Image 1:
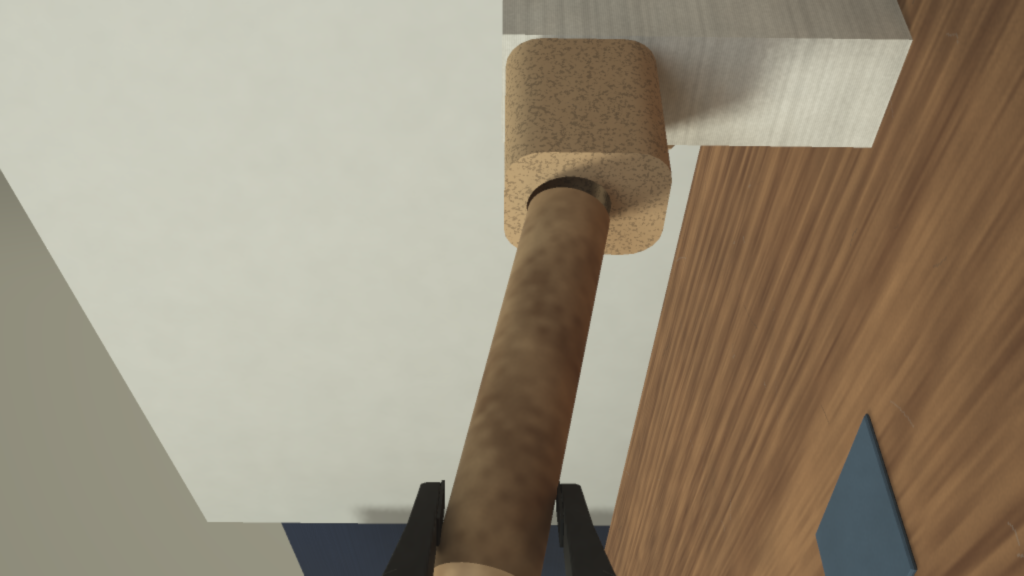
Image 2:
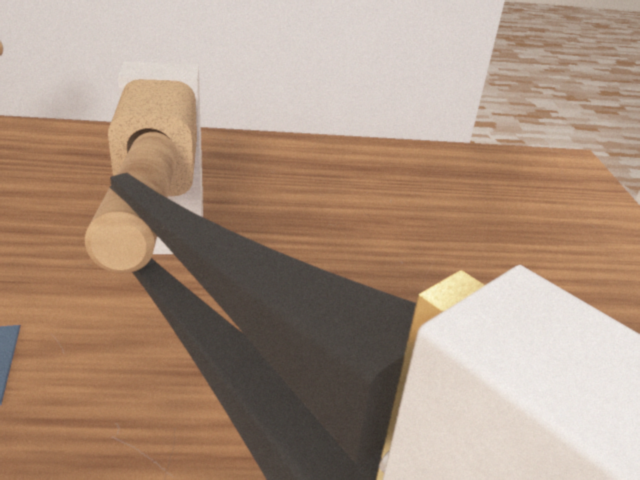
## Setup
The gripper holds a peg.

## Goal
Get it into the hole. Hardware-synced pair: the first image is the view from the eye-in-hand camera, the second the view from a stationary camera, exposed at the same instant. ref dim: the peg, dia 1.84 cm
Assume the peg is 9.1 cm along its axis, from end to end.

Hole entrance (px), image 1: [568, 206]
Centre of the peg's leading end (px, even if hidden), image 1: [570, 211]
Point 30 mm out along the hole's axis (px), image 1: [573, 311]
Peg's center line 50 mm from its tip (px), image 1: [527, 395]
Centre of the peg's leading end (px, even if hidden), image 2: [155, 153]
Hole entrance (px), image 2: [150, 149]
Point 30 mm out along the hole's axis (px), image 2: [142, 186]
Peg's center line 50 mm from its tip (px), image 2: [138, 194]
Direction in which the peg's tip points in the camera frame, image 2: [-0.14, -0.40, 0.91]
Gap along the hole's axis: 3 mm
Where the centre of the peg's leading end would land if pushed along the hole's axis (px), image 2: [155, 149]
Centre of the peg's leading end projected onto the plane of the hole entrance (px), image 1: [569, 200]
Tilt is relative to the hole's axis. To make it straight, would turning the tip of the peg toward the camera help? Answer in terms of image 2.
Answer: Yes
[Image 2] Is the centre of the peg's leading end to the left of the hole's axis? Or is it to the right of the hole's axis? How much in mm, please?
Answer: Right, 2 mm
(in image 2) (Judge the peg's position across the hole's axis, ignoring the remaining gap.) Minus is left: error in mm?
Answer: 2 mm
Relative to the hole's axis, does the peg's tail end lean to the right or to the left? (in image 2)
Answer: Left
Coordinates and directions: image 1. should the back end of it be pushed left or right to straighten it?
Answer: right
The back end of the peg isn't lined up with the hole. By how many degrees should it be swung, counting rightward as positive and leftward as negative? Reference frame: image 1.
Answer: +11°
